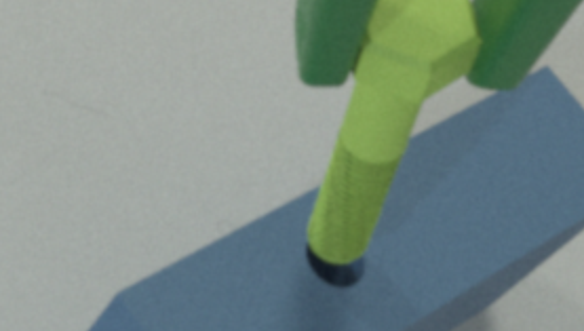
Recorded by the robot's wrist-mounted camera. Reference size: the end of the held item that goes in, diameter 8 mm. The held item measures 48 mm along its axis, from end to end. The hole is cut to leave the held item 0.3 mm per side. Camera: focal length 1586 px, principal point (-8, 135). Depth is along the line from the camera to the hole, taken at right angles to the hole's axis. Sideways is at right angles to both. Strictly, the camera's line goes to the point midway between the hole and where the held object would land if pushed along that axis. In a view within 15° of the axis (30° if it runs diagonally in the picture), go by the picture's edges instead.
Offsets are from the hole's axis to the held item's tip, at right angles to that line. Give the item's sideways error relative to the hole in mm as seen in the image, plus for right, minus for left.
-1.7 mm

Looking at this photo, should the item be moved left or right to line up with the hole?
It should be moved right.

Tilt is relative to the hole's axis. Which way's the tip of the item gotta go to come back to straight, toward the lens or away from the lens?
Toward

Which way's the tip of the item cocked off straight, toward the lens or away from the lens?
Away

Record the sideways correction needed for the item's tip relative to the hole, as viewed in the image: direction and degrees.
Left, 12°

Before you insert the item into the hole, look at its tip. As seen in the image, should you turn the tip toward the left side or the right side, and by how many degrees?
The left side, 12 degrees
